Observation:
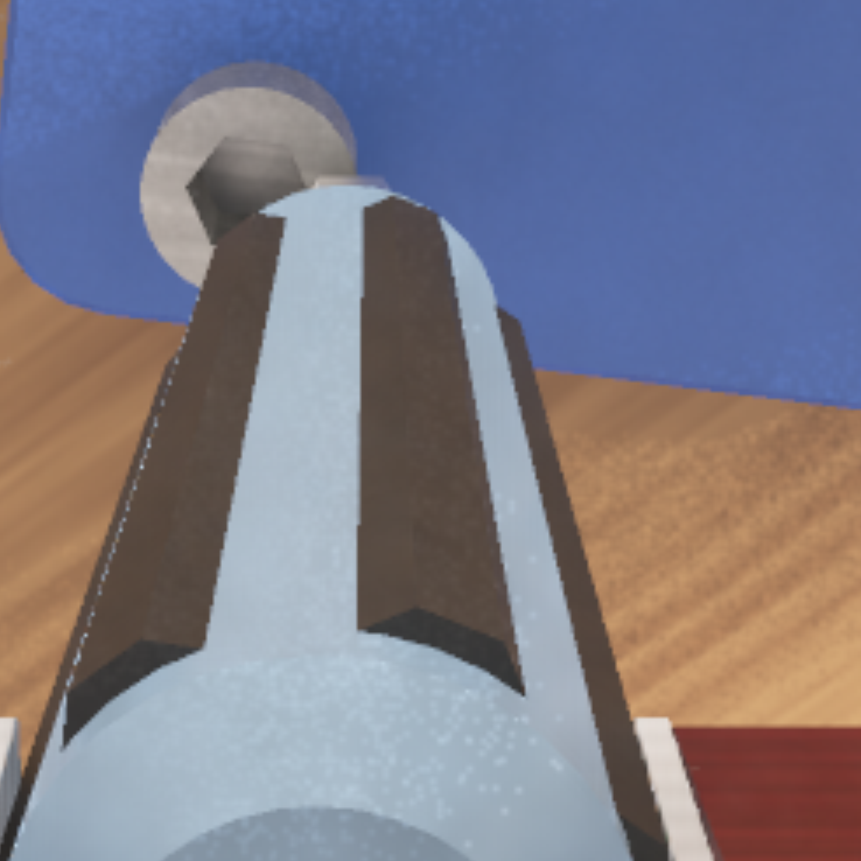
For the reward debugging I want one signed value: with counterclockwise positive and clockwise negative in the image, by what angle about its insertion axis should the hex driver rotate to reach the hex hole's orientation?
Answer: -7°

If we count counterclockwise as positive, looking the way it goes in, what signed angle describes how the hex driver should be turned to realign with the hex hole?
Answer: -7°

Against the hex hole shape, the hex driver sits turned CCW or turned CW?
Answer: CCW

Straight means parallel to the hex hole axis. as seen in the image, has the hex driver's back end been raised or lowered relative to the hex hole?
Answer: it's been raised.

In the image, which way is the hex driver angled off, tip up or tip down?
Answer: Tip down

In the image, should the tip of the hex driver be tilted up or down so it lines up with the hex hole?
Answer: up

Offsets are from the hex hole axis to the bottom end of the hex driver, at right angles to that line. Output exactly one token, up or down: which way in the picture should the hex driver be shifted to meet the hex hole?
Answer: up

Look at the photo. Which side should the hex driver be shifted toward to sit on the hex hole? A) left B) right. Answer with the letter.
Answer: A
